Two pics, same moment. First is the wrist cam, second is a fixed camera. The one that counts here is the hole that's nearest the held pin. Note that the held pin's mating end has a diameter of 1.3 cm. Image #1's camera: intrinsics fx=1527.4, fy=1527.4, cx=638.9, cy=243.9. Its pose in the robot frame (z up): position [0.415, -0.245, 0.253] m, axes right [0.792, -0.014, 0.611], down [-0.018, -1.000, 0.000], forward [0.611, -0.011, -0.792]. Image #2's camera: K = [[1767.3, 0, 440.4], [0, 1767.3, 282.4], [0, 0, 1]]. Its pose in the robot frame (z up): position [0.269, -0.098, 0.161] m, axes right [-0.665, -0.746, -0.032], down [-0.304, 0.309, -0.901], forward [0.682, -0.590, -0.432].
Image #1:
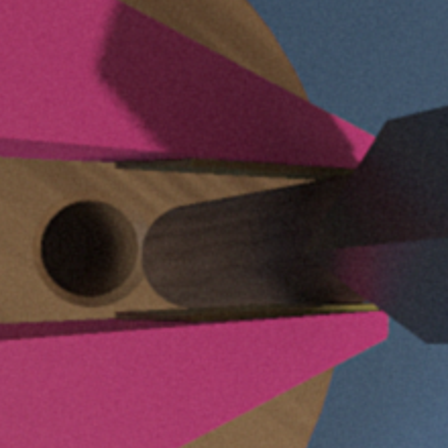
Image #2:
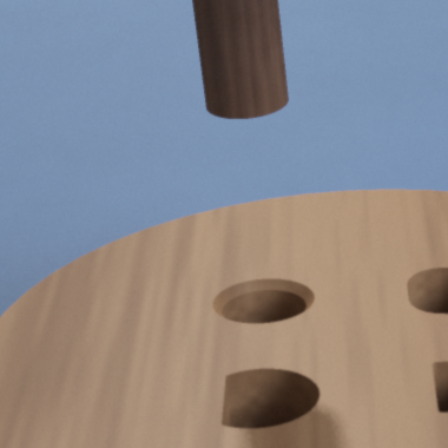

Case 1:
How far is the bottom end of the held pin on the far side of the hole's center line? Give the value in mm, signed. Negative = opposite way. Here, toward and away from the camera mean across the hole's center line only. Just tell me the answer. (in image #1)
1.3

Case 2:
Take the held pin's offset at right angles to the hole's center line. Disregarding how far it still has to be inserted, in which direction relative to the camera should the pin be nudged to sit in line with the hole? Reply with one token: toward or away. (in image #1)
toward

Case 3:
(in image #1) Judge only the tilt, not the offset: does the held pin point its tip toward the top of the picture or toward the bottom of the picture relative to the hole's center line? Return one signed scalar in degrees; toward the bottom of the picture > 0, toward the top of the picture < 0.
3

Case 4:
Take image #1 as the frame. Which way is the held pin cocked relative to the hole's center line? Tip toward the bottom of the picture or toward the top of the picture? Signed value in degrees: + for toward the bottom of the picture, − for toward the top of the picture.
3

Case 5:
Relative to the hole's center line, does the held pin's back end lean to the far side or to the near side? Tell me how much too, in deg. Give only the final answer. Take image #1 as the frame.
1 degree to the near side

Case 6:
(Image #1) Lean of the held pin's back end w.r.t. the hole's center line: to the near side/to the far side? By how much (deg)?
1 degree to the near side

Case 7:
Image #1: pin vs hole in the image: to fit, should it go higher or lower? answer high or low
high

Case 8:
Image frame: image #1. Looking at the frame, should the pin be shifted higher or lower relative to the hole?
Higher

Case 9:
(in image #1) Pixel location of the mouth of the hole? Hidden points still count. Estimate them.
(93, 248)

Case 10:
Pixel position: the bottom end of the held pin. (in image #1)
(192, 256)

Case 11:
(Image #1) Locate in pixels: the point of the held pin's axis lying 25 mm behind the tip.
(273, 247)

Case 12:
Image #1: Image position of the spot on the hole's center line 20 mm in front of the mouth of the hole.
(143, 248)

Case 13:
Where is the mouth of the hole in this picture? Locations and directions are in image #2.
(263, 300)

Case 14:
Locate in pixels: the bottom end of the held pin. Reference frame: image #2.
(247, 103)

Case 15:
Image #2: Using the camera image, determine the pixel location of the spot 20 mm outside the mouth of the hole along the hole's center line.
(254, 188)

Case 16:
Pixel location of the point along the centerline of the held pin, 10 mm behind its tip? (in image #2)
(240, 43)

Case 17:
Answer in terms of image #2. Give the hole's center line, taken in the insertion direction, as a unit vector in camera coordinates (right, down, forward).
[0.03, 0.90, 0.43]

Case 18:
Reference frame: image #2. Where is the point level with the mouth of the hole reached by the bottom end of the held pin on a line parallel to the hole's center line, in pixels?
(263, 296)

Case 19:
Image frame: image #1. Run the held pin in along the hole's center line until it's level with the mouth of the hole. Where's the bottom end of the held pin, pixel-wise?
(102, 254)
